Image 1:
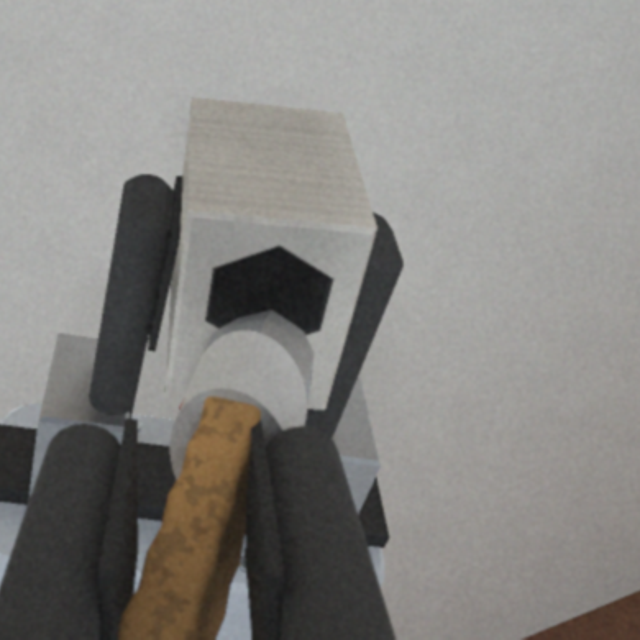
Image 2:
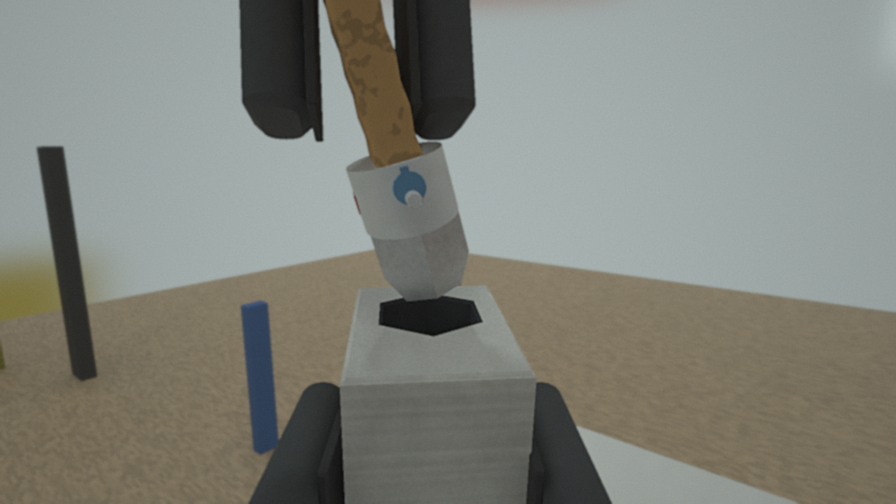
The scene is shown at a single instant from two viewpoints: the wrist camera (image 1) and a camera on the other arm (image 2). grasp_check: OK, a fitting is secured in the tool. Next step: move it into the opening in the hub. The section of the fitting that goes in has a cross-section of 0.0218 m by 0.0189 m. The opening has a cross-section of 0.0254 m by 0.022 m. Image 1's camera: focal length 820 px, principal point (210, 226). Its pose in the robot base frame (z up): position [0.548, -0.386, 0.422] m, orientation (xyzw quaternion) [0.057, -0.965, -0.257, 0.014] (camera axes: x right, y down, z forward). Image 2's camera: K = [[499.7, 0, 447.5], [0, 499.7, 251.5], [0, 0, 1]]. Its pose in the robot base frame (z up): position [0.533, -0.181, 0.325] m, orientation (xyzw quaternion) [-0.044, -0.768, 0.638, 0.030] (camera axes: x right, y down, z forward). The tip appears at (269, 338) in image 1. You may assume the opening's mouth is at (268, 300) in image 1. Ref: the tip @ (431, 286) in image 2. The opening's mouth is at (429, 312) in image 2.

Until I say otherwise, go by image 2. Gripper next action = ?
Swing the fitting's tail end 16° right and 3° away from the camera, pivoting on its tip. Twist it 5° clockwise, as seen from its tail end. Move the fitting 3 mm away from the camera. Then guide it straight in.
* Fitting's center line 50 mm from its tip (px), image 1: (195, 568)
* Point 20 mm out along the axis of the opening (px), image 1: (275, 373)
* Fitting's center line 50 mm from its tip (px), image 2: (364, 58)
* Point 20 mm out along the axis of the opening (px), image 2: (429, 229)
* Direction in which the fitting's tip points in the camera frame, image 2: [0.25, 0.92, 0.31]
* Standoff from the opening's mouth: 7 mm
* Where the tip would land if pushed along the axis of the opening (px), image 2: (431, 317)
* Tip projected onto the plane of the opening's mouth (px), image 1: (267, 313)
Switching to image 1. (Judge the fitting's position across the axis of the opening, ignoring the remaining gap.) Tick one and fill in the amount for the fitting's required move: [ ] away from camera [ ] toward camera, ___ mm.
Toward camera, 3 mm
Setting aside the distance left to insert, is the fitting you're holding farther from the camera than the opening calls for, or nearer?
Farther
